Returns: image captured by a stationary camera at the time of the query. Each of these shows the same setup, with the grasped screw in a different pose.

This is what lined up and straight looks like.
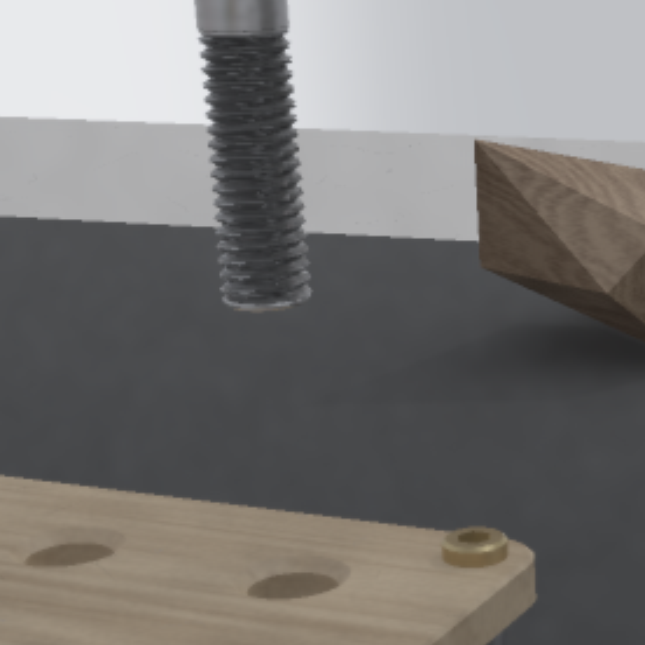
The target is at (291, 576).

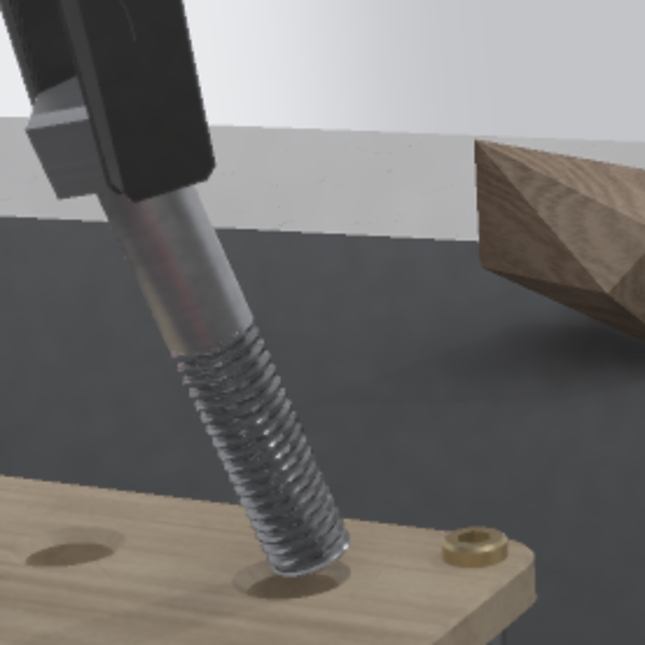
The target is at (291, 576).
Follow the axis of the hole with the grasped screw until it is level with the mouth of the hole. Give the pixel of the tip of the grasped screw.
(313, 574)

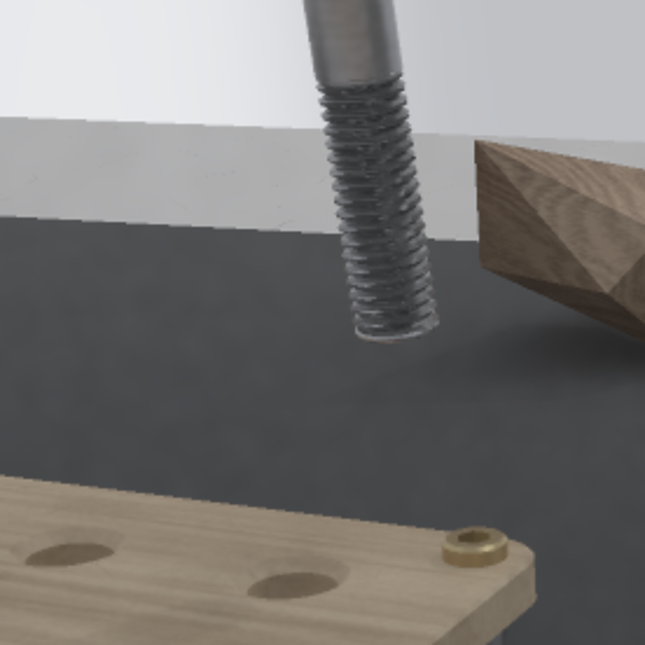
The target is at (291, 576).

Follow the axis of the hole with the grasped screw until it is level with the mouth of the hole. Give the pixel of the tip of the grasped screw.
(411, 550)

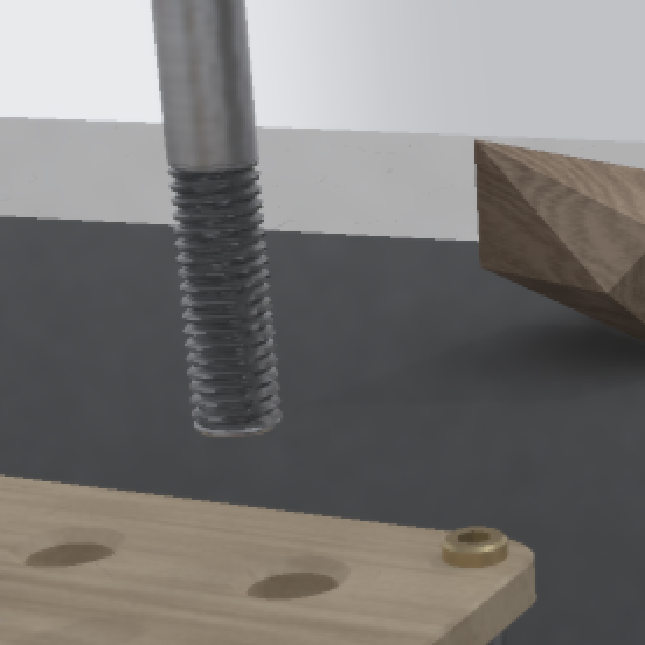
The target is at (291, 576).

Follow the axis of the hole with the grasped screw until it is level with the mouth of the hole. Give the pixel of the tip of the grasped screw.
(253, 585)

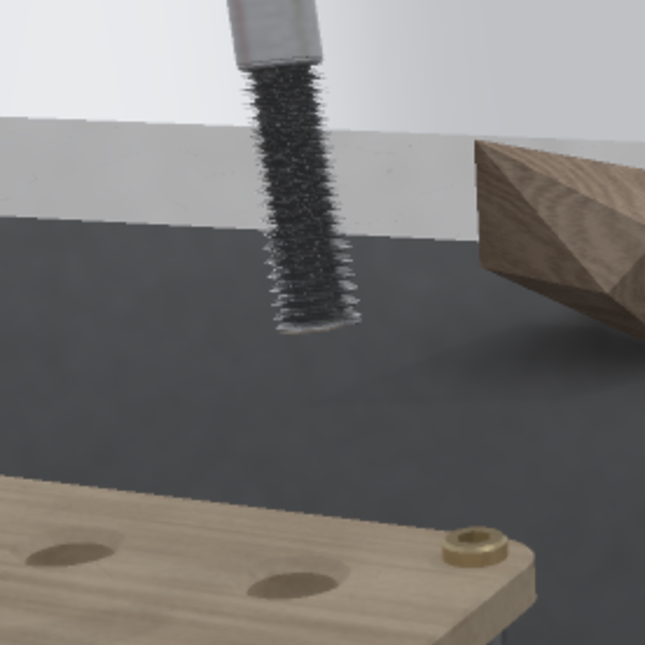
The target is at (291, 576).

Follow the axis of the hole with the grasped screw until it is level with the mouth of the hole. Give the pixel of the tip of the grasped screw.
(337, 557)

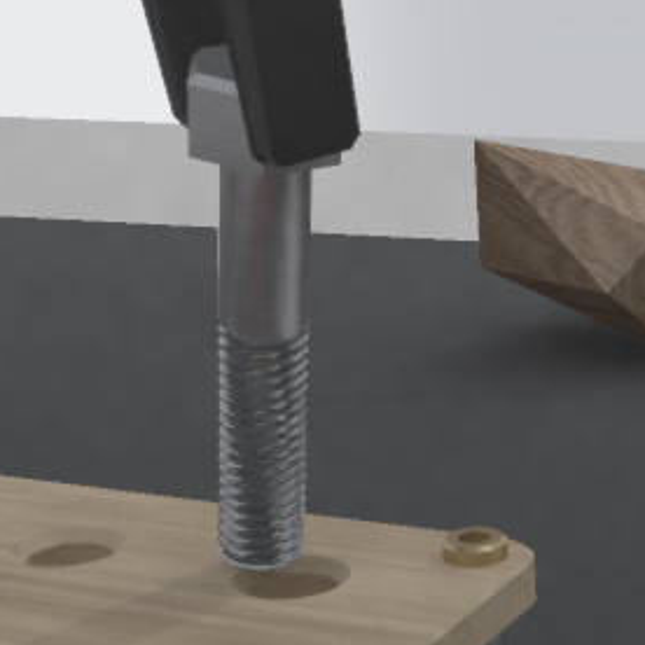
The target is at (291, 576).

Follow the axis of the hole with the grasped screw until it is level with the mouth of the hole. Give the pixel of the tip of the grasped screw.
(262, 567)

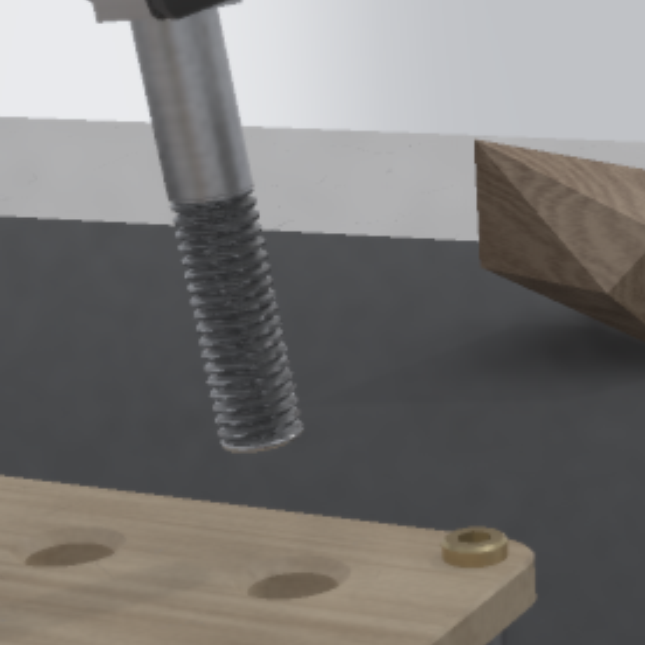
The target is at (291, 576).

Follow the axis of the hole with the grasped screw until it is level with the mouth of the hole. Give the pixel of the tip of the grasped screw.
(272, 548)

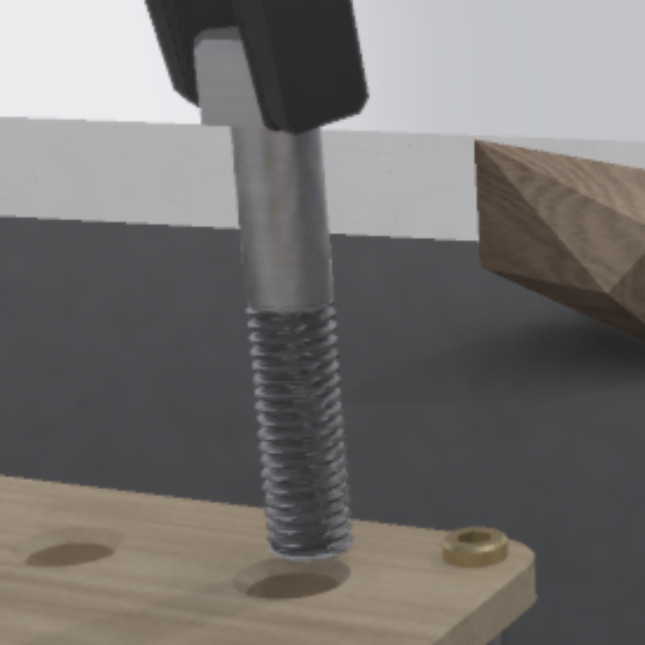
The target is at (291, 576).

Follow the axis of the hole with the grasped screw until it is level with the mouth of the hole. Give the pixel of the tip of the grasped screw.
(313, 571)
